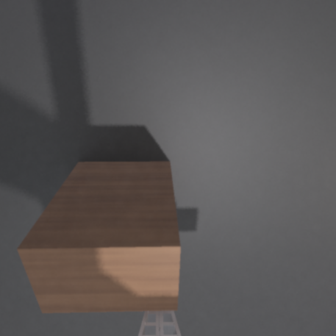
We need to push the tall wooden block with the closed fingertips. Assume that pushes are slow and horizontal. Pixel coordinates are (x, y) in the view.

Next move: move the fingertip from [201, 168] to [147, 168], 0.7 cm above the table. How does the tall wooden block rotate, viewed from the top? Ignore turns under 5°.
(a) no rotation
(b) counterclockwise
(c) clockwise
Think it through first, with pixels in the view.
In the view, it goes mostly left.
The center of mass is at [118, 222]. Projected to the push's height, it's at [125, 192].
The push's line passes above the center of mass.
Pushing left, above the center of mass, turns it counterclockwise.
Answer: b
